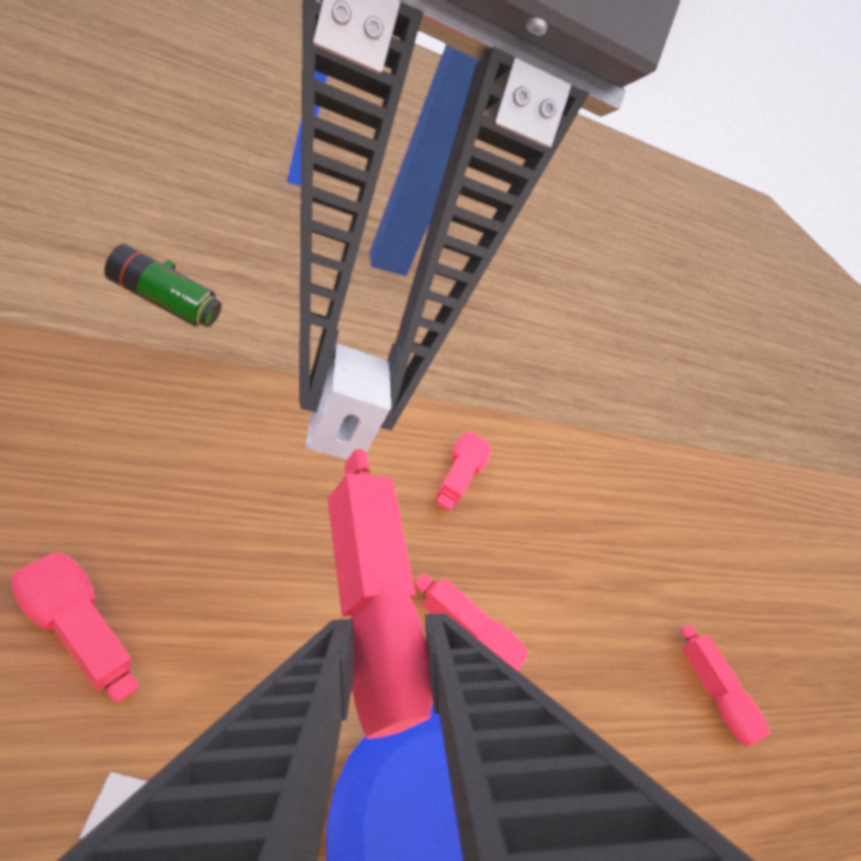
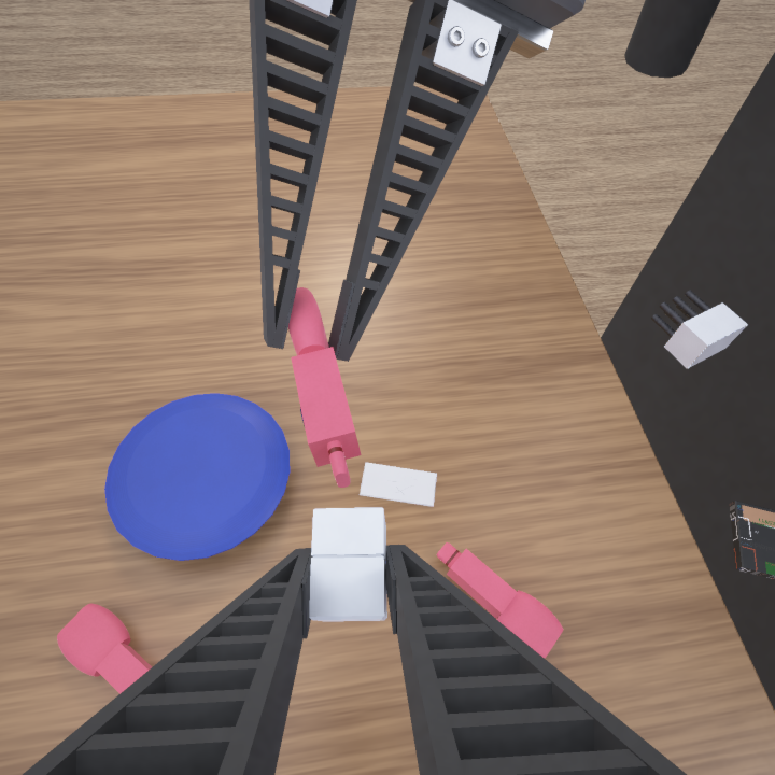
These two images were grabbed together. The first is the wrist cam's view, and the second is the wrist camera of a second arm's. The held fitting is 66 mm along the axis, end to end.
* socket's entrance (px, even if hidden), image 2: (352, 516)
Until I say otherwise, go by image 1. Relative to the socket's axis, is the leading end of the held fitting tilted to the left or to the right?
left
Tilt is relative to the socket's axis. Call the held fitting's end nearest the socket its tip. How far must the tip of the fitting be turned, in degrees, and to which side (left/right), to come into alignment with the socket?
9.5 degrees, right
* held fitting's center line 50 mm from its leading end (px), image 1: (384, 647)
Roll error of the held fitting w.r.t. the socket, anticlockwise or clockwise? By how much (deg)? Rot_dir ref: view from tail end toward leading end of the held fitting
clockwise, 1.5 degrees
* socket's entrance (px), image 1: (347, 429)
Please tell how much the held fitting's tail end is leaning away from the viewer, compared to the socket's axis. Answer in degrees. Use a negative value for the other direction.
16.2
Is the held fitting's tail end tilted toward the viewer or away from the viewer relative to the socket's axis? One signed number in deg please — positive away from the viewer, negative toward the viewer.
16.2
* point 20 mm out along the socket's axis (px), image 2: (353, 441)
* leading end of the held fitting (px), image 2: (342, 480)
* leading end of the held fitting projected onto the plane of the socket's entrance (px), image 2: (341, 517)
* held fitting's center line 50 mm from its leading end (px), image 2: (310, 343)
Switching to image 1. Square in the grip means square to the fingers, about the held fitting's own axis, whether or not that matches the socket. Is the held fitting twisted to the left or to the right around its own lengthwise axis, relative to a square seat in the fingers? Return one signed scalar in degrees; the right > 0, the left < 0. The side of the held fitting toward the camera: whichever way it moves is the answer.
28.1
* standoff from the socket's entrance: 9.6 mm
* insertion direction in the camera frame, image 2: [0.01, 0.91, -0.42]
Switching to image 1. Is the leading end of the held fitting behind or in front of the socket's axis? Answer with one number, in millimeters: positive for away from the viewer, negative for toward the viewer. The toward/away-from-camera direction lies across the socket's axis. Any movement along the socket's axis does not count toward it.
1.6
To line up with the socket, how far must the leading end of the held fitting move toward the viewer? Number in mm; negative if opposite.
1.6
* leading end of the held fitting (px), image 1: (354, 456)
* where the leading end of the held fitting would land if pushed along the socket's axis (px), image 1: (355, 433)
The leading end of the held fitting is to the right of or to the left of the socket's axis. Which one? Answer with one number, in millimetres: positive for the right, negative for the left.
2.3
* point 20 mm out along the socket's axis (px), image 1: (344, 479)
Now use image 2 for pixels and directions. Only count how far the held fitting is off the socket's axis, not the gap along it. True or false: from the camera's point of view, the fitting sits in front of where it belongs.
False
